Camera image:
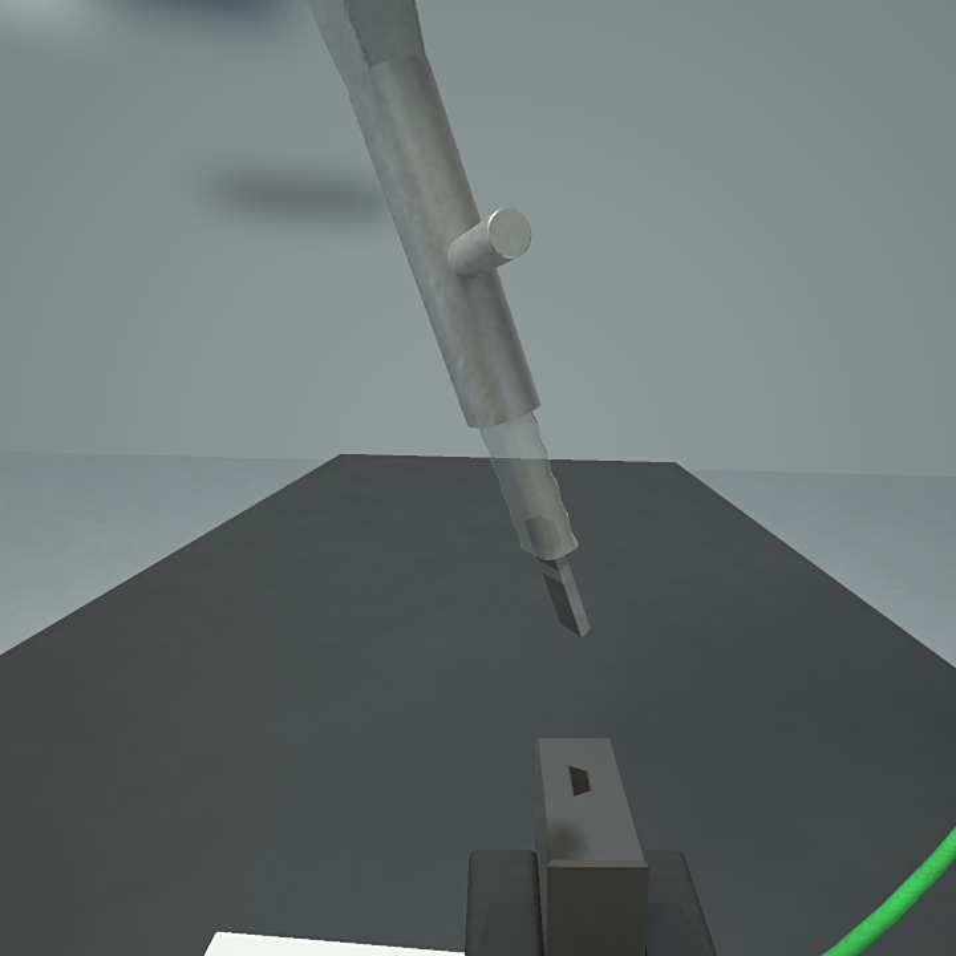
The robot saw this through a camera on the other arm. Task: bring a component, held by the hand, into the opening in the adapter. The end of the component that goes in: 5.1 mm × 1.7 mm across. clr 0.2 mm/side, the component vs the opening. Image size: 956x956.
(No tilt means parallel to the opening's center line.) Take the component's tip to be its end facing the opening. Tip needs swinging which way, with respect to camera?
Toward the camera.
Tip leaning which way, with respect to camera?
Away from the camera.
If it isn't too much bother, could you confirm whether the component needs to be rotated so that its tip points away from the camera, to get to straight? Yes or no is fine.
No
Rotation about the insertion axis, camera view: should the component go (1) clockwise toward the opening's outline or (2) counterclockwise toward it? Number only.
1
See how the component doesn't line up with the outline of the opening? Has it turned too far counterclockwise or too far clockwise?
counterclockwise
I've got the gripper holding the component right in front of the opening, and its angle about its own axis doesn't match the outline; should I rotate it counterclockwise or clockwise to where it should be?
Rotate it 24° clockwise.
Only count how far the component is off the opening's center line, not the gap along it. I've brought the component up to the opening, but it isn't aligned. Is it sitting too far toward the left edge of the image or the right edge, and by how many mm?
The left edge, 1 mm
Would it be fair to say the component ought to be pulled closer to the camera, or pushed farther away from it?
pushed
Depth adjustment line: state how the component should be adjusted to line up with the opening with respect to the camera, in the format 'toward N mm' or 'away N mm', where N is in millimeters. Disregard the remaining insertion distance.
away 1 mm
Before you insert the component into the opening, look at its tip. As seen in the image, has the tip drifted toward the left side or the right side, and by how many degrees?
The right side, 17 degrees
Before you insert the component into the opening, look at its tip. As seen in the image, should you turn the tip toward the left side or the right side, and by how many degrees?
The left side, 17 degrees
